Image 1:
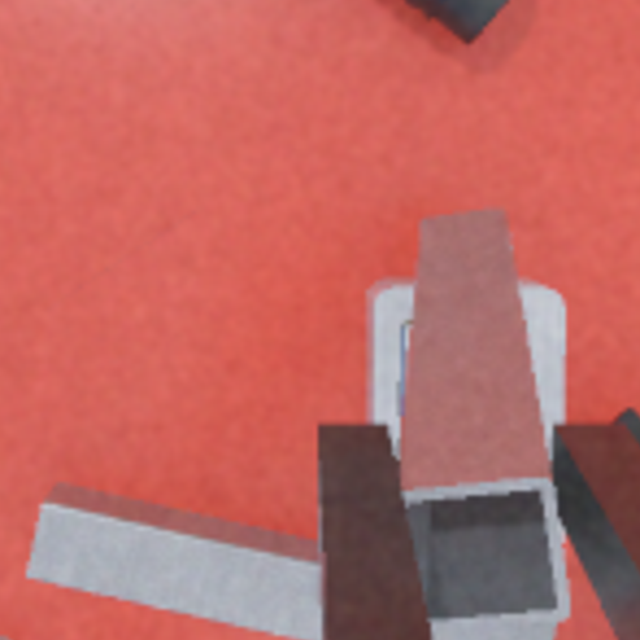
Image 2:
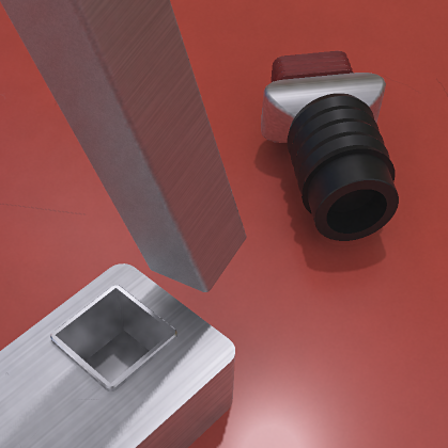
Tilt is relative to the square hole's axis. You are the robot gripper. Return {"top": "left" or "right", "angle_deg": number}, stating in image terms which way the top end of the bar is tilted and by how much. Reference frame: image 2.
{"top": "left", "angle_deg": 14.7}
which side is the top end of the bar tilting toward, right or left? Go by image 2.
left
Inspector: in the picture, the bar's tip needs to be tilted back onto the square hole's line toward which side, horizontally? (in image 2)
Left
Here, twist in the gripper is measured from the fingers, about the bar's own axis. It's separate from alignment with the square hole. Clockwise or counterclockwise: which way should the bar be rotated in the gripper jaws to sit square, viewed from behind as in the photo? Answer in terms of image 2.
Clockwise
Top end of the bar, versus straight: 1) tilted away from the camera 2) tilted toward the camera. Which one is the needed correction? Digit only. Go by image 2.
1
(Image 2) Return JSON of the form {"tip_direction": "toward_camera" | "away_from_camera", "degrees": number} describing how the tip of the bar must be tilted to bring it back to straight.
{"tip_direction": "toward_camera", "degrees": 2.6}
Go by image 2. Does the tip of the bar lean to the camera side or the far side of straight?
It leans to the far side, by 2.6°.
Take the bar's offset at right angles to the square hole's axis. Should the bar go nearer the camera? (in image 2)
Yes
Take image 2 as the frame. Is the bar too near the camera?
No
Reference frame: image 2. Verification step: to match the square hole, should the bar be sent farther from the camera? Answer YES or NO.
NO
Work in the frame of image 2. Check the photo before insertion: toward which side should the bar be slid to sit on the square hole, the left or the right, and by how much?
The left, 24 mm
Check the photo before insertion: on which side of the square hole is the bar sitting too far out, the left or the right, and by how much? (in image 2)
The right, 24 mm
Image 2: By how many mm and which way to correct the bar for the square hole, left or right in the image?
24 mm left
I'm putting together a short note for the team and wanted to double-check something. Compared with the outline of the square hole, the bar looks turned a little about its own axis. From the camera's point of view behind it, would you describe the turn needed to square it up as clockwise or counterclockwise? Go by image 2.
Clockwise
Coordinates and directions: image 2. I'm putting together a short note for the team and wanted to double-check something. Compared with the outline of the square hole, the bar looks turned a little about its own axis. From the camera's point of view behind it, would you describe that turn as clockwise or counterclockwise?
Counterclockwise
